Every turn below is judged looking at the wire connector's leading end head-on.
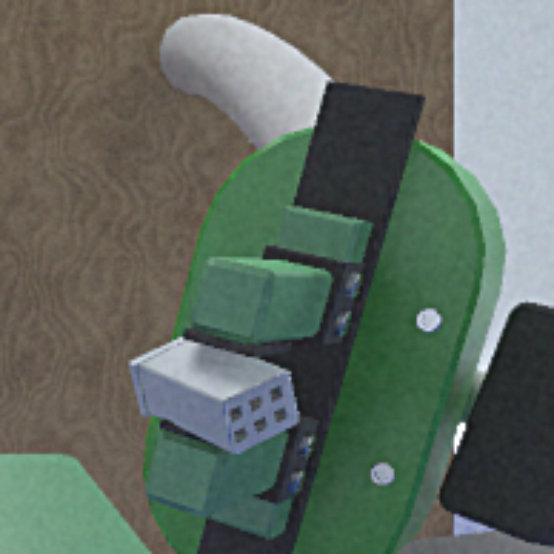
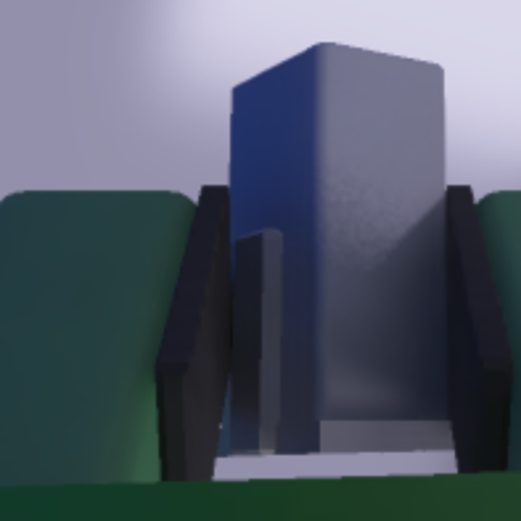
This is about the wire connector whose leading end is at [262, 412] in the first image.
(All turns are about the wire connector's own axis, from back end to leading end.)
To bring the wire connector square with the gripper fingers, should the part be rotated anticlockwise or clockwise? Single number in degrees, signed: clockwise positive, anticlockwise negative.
31

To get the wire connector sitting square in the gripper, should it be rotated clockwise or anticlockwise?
clockwise
